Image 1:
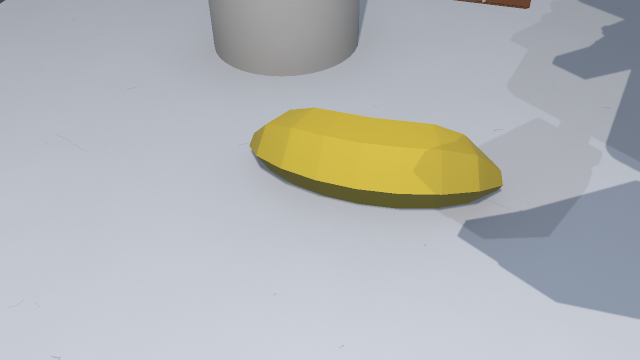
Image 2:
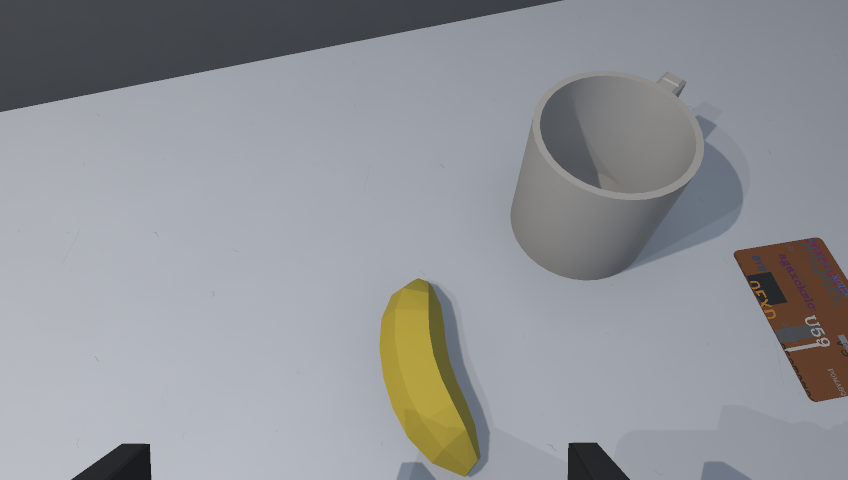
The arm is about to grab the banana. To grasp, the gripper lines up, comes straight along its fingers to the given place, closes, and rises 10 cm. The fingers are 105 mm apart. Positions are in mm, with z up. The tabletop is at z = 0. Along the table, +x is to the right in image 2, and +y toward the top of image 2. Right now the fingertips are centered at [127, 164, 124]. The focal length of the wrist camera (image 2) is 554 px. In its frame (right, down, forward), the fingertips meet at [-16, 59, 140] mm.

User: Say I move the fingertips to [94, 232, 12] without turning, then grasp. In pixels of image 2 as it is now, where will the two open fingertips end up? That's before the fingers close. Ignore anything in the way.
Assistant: [217, 357] and [431, 357]

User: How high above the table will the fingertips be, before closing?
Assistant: 12 mm

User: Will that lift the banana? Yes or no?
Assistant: No

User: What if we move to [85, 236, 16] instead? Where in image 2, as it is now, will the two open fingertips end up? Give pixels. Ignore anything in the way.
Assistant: [197, 346] and [412, 345]

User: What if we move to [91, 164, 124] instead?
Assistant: [8, 475] and [424, 474]
